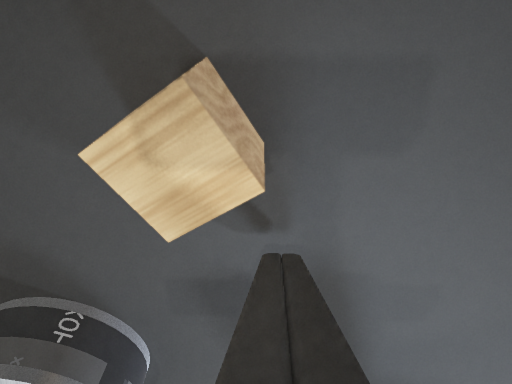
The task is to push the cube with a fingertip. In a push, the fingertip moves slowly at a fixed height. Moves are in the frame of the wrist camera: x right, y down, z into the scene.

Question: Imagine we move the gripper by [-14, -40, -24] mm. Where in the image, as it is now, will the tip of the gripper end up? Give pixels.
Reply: [241, 140]

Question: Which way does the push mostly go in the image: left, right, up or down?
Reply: up

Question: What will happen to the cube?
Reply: It slides, and turns counterclockwise by about 20° (seen from above).
